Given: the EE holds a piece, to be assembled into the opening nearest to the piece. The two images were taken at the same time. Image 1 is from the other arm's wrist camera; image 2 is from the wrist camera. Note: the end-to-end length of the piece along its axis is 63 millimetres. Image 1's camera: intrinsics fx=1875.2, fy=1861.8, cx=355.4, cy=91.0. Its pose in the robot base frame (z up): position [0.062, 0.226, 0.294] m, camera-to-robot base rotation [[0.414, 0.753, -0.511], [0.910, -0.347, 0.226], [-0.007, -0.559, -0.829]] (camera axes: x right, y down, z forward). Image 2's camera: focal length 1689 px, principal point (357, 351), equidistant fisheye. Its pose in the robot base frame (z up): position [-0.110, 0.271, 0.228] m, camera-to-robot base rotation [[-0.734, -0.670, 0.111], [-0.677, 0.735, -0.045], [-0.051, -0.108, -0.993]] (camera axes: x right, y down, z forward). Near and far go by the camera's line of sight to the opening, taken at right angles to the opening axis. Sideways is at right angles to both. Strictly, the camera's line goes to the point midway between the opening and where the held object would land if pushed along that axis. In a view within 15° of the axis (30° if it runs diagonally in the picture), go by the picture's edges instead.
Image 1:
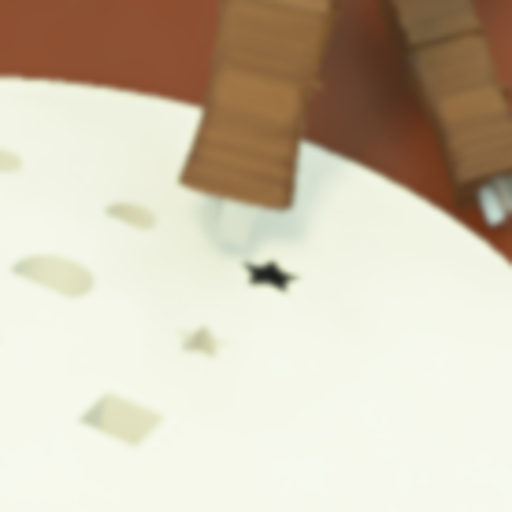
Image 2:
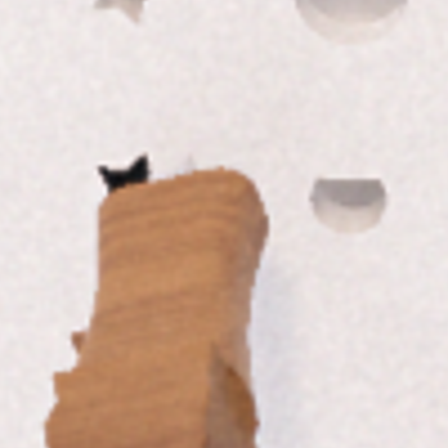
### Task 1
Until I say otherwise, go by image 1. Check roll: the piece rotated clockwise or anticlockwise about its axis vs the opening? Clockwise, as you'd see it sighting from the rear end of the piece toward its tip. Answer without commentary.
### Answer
Anticlockwise
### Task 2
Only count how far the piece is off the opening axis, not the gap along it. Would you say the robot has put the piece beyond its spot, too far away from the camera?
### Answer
No
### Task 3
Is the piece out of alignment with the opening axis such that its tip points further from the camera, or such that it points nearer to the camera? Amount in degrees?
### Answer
11 deg nearer
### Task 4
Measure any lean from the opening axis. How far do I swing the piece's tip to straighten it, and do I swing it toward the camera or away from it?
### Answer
11°, away from the camera
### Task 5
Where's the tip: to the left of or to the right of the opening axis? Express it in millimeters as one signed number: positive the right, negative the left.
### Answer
-7.4
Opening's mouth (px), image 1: (269, 275)
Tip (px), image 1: (225, 237)
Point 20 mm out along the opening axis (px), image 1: (301, 155)
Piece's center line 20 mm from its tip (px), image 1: (256, 105)
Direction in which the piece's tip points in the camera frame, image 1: [-0.23, 0.95, 0.21]
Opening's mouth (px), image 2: (133, 192)
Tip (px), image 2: (188, 183)
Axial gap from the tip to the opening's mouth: 4.8 mm
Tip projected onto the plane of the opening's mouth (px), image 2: (195, 165)
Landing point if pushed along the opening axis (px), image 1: (218, 266)
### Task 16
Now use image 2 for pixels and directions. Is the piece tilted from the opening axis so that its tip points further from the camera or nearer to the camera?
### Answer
Nearer
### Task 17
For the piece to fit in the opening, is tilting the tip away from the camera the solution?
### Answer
Yes
